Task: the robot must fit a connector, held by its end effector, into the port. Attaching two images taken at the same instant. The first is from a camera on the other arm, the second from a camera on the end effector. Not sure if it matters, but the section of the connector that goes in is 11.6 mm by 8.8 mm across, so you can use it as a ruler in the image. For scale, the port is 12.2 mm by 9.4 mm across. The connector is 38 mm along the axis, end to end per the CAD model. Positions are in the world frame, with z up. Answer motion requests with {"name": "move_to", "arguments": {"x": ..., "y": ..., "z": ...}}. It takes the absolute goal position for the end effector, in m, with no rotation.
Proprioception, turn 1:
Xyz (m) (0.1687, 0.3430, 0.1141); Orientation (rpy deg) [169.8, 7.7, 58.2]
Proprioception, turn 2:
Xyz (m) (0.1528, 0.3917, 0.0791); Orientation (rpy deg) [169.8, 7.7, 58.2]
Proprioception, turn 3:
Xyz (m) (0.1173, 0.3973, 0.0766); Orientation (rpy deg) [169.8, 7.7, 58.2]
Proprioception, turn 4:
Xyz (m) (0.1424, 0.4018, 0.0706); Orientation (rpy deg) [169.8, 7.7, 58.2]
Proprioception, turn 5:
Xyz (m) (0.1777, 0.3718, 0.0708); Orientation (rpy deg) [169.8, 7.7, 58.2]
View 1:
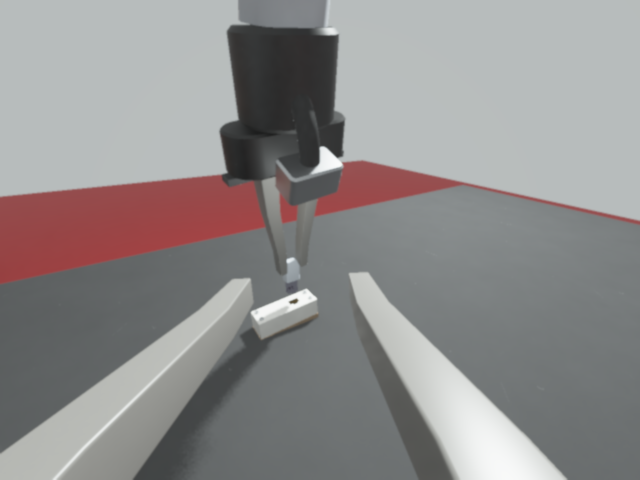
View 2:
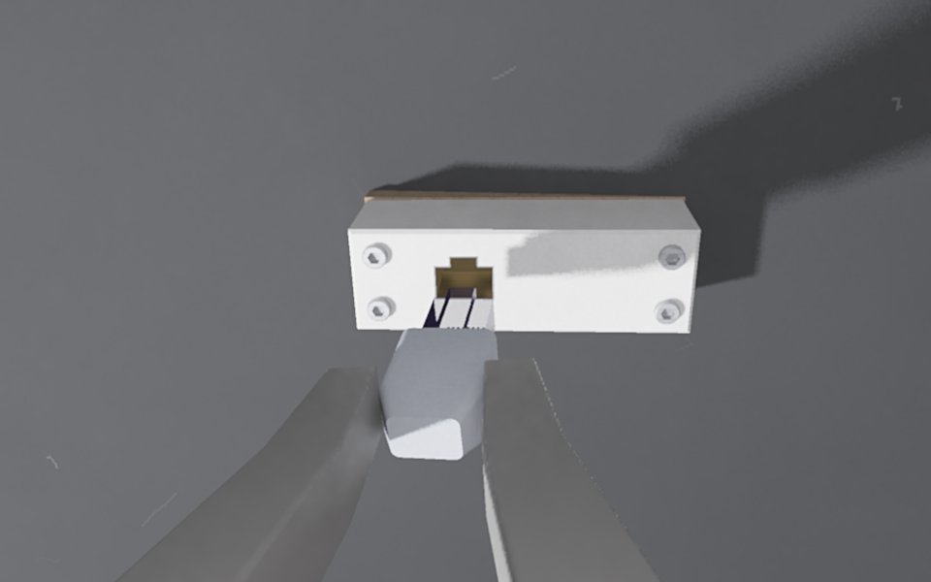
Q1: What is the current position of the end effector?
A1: (0.1777, 0.3718, 0.0708)

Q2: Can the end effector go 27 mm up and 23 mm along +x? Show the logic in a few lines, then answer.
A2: Now at (0.1777, 0.3718, 0.0708)
Move by (0.0230, 0.0000, 0.0270)
x: 0.1777 + 0.0230 = 0.2007
y: 0.3718 + 0.0000 = 0.3718
z: 0.0708 + 0.0270 = 0.0978
Answer: {"name": "move_to", "arguments": {"x": 0.2007, "y": 0.3718, "z": 0.0978}}
